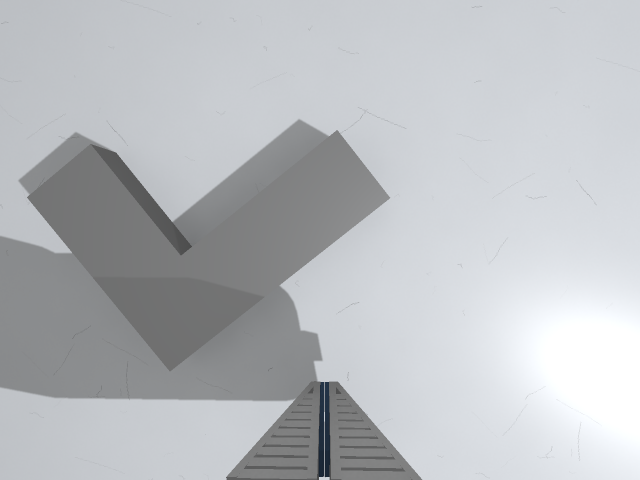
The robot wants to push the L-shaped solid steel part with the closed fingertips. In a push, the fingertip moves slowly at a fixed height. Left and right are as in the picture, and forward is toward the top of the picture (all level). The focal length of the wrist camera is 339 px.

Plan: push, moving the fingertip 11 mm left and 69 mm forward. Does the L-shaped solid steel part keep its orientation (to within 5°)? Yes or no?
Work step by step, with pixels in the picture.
The push goes from [324, 393] to [294, 207].
In the picture, it goes mostly up.
The center of mass is at [209, 243].
The push's line passes right of the center of mass.
Pushing up, right of the center of mass, turns it counterclockwise.
Answer: No
